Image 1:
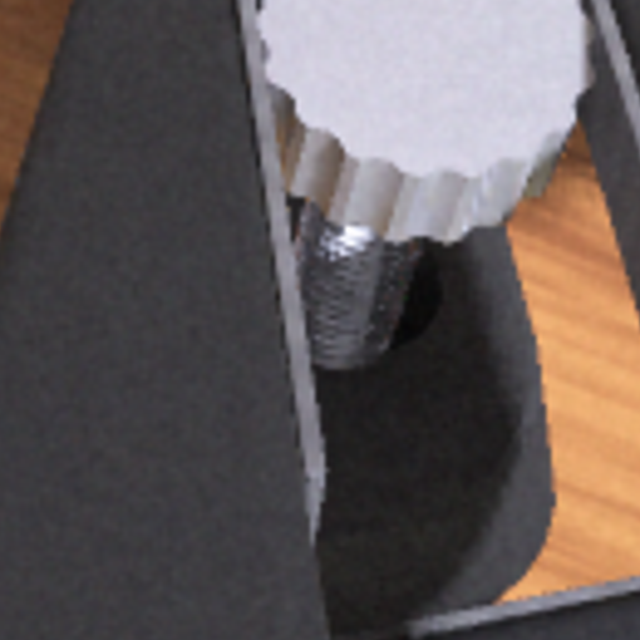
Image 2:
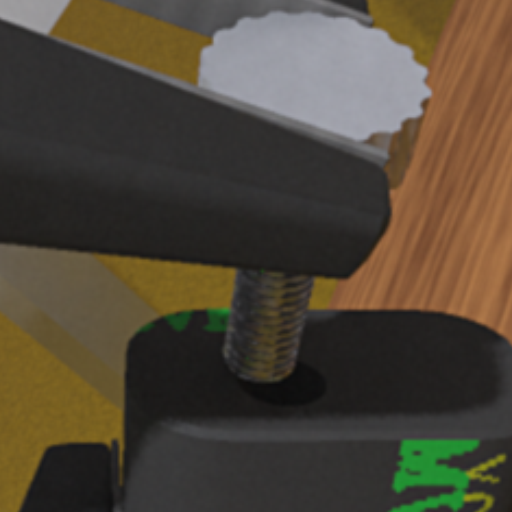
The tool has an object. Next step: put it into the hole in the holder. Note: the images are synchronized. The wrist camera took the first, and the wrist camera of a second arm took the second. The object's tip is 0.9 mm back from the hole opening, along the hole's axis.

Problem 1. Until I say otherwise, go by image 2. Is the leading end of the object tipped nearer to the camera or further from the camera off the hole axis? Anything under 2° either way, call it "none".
Further
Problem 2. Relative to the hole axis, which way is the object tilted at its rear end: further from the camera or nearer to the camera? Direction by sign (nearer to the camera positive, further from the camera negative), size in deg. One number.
15
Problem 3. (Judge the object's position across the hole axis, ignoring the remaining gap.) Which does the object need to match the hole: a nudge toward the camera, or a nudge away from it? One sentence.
It needs a nudge toward the camera.
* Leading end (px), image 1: (334, 318)
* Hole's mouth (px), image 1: (372, 287)
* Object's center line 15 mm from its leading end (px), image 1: (383, 163)
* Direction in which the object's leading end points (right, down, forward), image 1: [-0.08, 0.58, 0.81]
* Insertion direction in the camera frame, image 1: [0.18, 0.53, 0.82]
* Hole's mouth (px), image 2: (282, 381)
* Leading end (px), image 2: (259, 357)
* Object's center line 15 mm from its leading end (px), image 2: (288, 209)
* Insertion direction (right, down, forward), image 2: [-0.03, 0.82, 0.57]
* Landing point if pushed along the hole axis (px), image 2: (258, 366)
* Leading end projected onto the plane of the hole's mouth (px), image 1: (337, 325)
